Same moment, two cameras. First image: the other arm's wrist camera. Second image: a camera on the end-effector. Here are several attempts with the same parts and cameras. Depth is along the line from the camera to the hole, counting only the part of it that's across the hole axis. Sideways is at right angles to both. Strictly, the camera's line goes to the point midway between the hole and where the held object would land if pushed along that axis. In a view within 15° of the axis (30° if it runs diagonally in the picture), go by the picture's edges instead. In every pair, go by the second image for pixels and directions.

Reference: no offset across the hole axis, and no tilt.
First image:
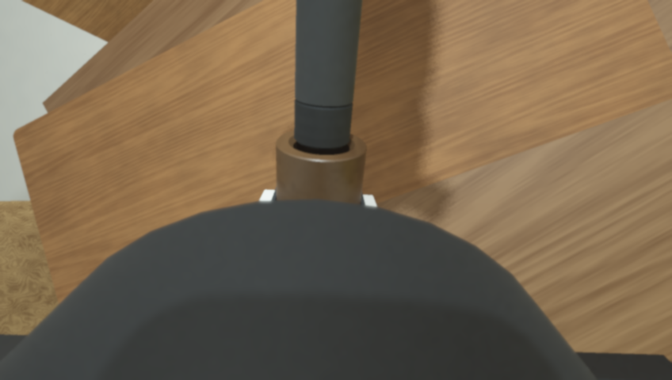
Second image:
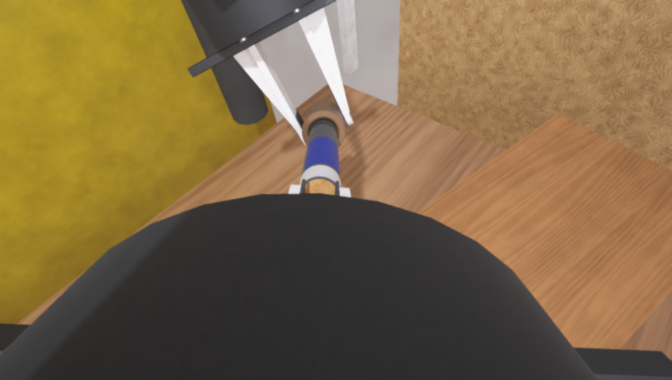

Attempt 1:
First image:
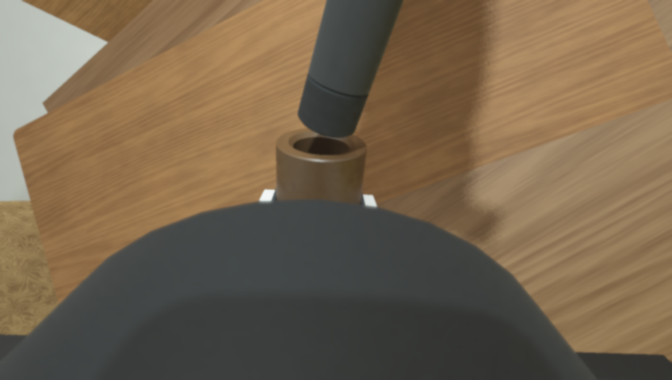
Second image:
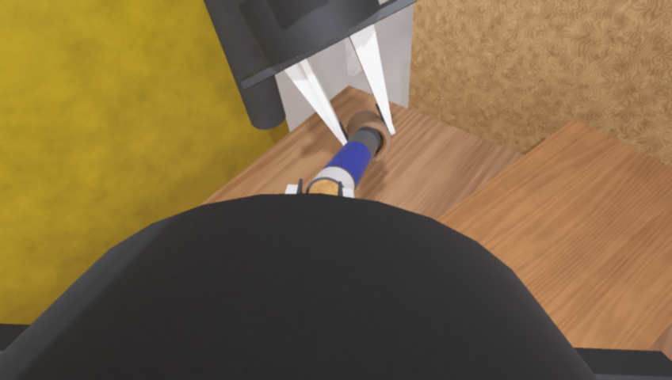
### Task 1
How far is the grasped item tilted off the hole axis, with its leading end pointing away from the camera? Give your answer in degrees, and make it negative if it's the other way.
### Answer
7
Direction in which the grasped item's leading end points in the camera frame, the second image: [0.24, -0.36, 0.90]
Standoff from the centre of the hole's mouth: 8 mm

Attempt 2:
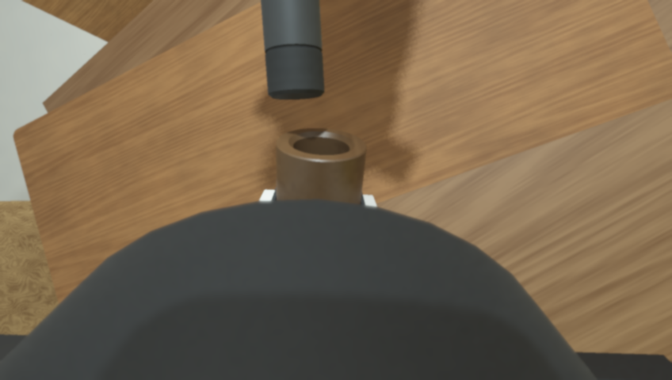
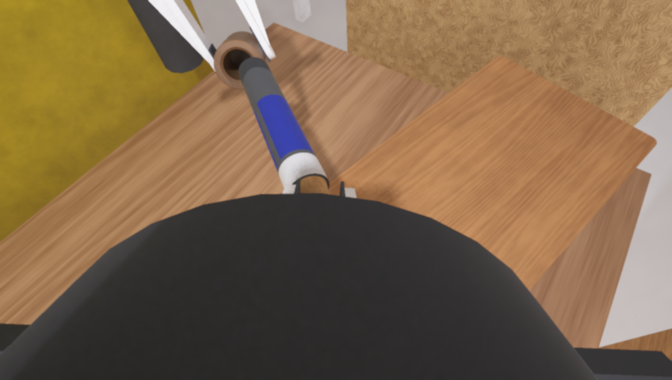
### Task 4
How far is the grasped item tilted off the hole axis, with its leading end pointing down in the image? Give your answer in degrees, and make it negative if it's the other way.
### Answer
-16
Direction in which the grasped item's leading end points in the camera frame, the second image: [-0.37, -0.69, 0.63]
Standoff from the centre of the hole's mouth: 12 mm
